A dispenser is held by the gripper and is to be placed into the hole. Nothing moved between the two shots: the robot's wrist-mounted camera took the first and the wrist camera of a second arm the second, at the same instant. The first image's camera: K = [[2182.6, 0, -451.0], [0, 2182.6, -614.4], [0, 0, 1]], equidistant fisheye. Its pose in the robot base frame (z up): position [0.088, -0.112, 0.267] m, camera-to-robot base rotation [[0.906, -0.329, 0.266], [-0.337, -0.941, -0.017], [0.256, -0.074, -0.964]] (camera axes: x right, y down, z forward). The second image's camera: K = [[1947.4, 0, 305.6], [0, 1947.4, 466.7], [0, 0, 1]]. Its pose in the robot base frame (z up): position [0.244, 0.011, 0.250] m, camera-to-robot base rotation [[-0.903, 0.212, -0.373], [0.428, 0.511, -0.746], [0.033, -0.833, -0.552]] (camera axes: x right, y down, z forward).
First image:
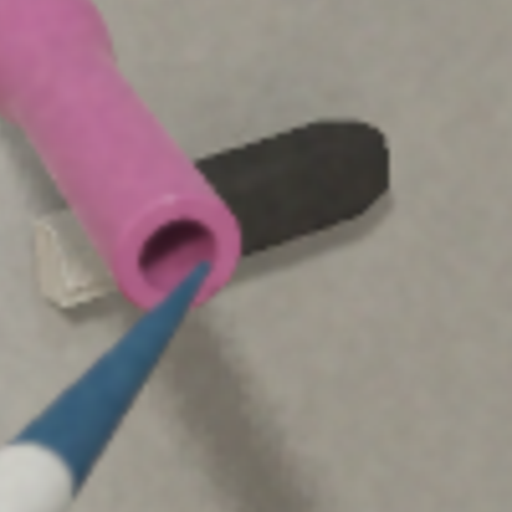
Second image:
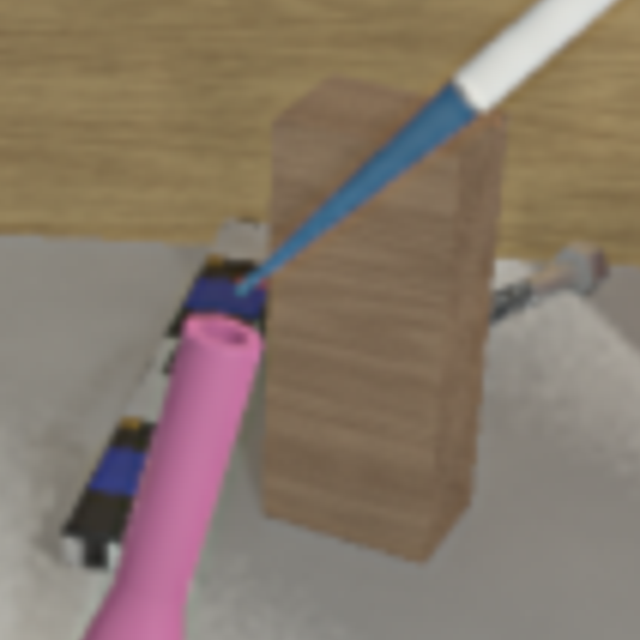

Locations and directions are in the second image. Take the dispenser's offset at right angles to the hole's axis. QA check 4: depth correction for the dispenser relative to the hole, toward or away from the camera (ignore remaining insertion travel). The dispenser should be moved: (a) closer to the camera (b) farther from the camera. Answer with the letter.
b
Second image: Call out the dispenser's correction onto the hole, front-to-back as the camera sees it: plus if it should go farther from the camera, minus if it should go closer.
+1.8 mm
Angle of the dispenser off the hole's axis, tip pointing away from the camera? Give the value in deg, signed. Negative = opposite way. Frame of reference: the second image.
-5
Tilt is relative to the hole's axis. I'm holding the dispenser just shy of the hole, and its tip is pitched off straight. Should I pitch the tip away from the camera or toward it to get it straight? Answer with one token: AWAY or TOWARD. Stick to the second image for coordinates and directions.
AWAY
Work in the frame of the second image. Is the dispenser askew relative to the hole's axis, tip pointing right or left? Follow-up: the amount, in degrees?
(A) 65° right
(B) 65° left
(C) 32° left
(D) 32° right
C
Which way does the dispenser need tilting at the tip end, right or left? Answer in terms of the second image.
Right
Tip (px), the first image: (205, 267)
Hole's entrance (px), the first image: (178, 256)
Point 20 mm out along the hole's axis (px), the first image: (252, 362)
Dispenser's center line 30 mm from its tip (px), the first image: (79, 424)
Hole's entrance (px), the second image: (224, 332)
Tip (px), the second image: (236, 294)
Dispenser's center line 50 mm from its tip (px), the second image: (532, 38)
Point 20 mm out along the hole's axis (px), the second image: (264, 194)
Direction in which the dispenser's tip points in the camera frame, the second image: [-0.75, 0.61, 0.27]
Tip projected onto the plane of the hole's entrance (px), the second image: (224, 338)
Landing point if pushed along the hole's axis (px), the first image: (182, 235)
